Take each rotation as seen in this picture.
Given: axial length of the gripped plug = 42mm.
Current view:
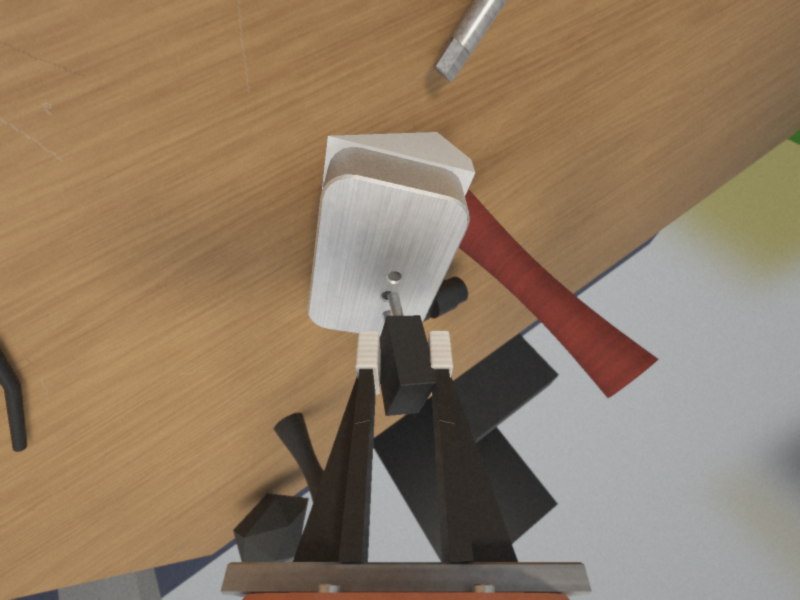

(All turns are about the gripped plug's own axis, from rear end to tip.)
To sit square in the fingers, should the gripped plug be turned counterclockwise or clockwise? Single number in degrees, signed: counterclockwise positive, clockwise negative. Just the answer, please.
13
